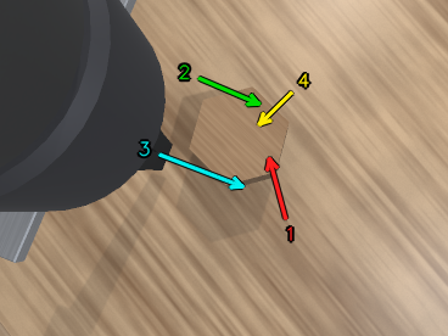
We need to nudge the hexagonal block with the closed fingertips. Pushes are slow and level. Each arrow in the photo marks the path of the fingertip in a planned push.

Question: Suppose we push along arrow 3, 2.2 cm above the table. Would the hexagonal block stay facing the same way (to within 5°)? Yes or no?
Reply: No
